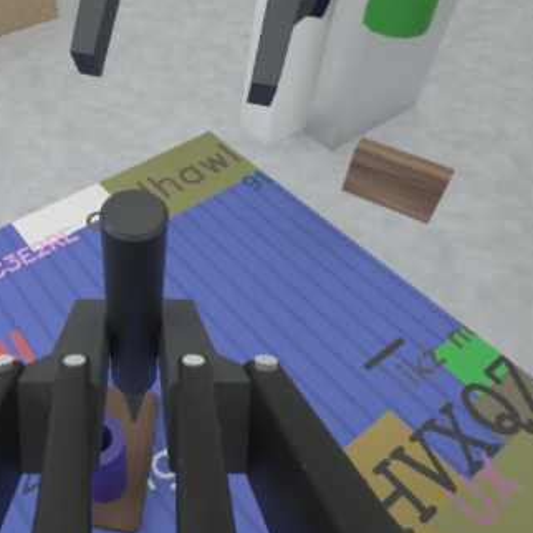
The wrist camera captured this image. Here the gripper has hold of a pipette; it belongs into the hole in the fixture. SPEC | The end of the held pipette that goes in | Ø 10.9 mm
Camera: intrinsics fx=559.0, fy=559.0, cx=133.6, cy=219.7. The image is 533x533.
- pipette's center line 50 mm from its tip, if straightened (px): [130, 348]
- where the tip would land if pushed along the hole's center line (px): [136, 460]
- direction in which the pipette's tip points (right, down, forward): [0.00, 0.65, 0.76]
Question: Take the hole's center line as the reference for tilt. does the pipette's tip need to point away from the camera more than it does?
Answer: no
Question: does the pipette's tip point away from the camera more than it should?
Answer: yes
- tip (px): [134, 420]
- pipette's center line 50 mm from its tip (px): [134, 358]
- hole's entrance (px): [98, 438]
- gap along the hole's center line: 39 mm
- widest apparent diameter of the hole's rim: 29 px
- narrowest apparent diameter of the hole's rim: 27 px
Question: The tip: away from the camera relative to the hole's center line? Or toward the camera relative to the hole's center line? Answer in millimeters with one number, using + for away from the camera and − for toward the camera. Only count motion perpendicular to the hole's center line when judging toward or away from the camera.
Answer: -12
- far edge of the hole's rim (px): [96, 424]
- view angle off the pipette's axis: 21°
